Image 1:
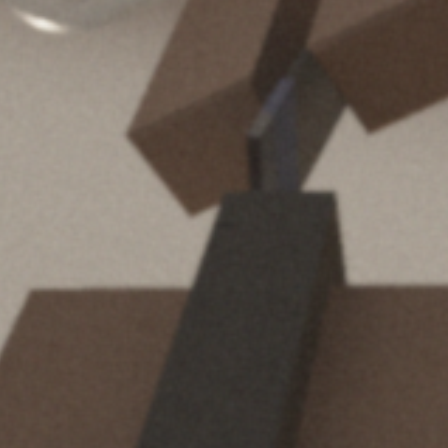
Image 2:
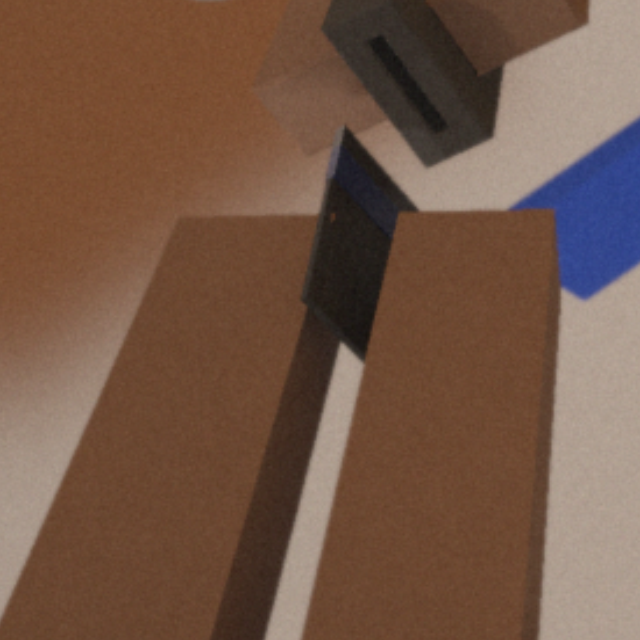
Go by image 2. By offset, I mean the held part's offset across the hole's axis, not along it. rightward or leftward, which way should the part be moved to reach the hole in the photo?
rightward
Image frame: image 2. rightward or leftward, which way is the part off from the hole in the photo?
leftward
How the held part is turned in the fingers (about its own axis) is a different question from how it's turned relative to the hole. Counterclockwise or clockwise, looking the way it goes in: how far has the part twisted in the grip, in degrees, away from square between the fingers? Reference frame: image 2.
counterclockwise, 31 degrees
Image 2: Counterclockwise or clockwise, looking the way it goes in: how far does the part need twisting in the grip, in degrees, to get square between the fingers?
clockwise, 31 degrees
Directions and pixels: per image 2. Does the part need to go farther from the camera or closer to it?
Closer to the camera, by 5.0 mm.
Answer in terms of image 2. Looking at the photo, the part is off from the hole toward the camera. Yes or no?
No
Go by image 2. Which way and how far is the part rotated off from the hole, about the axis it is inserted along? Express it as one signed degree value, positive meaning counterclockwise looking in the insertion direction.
+4°
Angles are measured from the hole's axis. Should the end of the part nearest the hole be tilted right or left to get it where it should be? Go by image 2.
right
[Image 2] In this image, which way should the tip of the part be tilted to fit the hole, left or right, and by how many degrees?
Right, 3 degrees
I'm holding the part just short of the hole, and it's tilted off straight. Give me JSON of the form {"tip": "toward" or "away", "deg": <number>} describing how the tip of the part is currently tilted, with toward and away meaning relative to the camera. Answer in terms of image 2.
{"tip": "away", "deg": 7}
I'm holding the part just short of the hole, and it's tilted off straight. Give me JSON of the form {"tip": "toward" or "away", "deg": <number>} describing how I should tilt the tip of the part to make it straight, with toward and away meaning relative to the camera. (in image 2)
{"tip": "toward", "deg": 7}
